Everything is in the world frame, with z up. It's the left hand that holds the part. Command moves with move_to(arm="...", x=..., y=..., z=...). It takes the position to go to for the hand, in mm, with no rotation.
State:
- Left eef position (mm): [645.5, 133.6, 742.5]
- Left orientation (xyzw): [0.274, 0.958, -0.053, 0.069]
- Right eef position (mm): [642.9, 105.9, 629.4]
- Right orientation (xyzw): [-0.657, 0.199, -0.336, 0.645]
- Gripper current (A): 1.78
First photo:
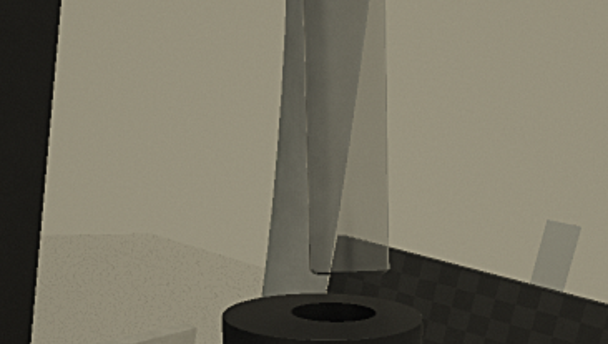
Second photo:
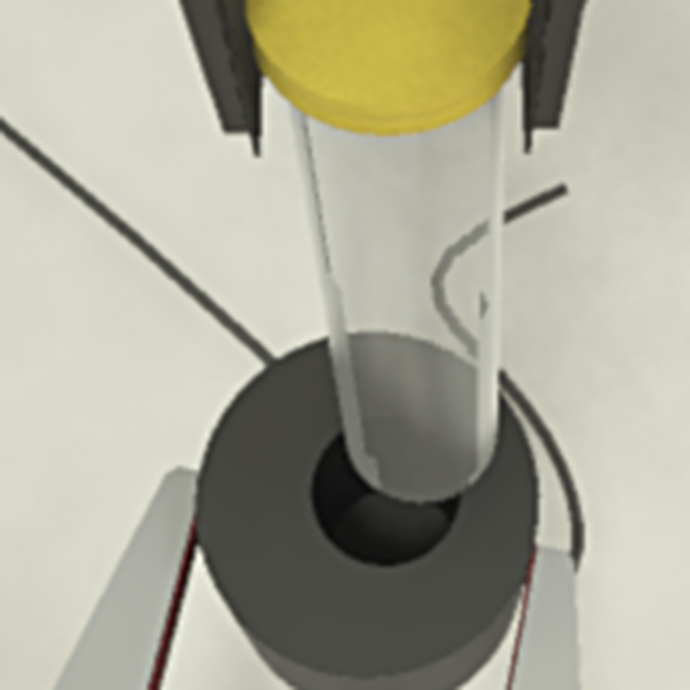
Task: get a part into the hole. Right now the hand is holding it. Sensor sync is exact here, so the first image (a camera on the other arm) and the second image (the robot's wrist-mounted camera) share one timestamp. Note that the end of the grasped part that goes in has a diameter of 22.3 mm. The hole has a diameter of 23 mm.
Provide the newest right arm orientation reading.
[-0.657, 0.199, -0.336, 0.645]
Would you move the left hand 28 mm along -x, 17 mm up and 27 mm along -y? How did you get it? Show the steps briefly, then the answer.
Now at [645.5, 133.6, 742.5]
Move by [-28.0, -27.0, 17.0]
x: 645.5 - 28.0 = 617.5
y: 133.6 - 27.0 = 106.6
z: 742.5 + 17.0 = 759.5
So: move_to(arm="left", x=617.5, y=106.6, z=759.5)
